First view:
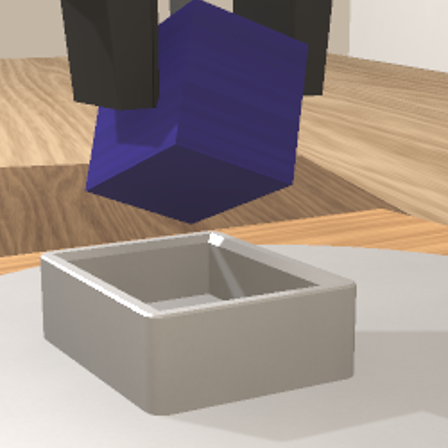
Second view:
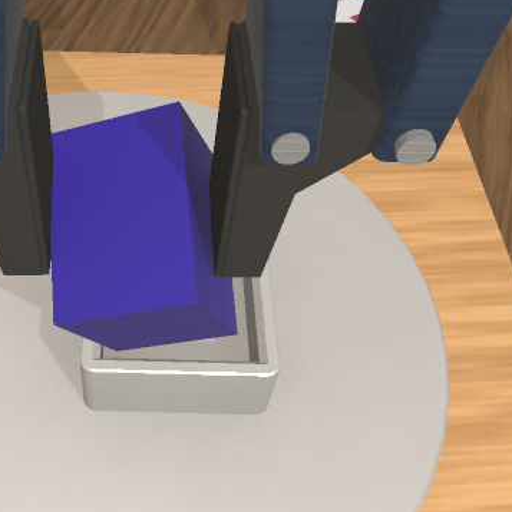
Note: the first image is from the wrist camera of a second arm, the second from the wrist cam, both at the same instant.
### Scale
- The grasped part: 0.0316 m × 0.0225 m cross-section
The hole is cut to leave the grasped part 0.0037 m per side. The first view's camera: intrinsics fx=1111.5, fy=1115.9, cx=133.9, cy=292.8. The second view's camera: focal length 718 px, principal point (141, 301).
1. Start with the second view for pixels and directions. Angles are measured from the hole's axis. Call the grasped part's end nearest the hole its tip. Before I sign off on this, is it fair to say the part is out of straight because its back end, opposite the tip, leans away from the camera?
No

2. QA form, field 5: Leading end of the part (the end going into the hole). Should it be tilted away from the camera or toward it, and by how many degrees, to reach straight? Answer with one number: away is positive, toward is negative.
-25°

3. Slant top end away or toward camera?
away

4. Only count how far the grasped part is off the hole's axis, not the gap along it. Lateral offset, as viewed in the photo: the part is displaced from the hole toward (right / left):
Left

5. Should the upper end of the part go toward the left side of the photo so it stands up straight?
No

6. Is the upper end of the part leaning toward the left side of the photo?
Yes

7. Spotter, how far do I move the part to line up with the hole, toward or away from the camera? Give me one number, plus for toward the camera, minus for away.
-6.4 mm

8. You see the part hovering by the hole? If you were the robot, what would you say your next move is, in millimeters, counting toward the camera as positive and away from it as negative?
-6.4 mm

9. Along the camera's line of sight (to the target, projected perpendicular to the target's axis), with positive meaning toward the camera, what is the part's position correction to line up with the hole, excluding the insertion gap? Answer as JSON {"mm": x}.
{"mm": -6.4}
